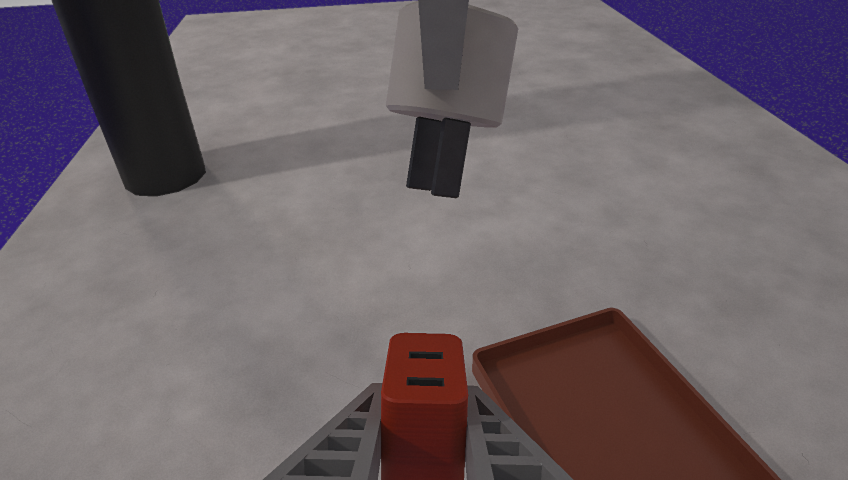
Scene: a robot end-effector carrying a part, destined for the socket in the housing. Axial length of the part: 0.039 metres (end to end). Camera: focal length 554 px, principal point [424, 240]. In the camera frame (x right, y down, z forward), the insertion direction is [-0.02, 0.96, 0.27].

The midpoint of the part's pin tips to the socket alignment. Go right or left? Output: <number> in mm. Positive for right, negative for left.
-0.2
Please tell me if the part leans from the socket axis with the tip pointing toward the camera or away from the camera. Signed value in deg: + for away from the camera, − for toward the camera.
-6.7
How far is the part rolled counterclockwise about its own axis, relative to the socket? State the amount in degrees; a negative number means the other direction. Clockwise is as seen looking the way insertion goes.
+27.5
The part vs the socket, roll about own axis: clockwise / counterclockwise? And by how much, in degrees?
counterclockwise, 27.5°
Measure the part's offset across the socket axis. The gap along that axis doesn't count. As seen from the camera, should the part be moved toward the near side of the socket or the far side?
near
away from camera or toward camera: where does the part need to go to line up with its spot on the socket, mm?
toward camera, 6.9 mm
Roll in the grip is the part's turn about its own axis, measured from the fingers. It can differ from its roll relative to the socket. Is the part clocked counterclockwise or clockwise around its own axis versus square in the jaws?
counterclockwise
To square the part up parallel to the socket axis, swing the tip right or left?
right
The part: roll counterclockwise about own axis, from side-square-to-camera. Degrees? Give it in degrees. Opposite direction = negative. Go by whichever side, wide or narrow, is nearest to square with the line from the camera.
+28.6
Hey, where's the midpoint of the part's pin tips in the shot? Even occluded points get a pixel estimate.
[431, 193]
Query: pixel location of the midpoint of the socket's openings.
[425, 367]
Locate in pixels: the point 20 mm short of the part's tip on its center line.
[445, 104]
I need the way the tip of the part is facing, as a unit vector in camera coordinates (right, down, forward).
[-0.15, 0.98, 0.16]
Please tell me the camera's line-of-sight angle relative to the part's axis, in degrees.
86.0°
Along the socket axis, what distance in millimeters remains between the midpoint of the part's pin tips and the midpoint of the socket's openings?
40.7 mm
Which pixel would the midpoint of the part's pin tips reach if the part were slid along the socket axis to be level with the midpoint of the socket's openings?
[427, 354]
